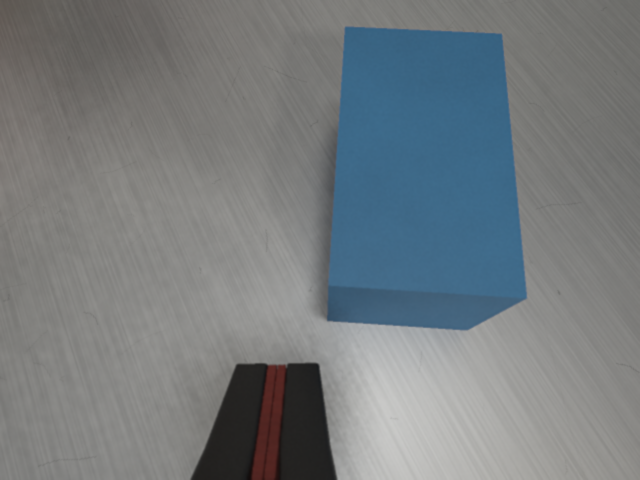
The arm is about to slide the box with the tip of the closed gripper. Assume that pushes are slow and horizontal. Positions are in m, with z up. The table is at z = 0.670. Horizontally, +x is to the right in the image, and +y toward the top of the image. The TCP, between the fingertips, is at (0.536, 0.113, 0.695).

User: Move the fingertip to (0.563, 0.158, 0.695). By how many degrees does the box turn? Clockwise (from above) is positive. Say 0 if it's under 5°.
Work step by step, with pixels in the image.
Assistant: The push goes from (280, 402) to (385, 221).
In the image, it goes mostly up.
The center of mass is at (409, 186). Projected to the push's height, it's at (412, 178).
The push's line passes through the center of mass.
Pushing up, through the center of mass, slides it with almost no turn.
Answer: 0
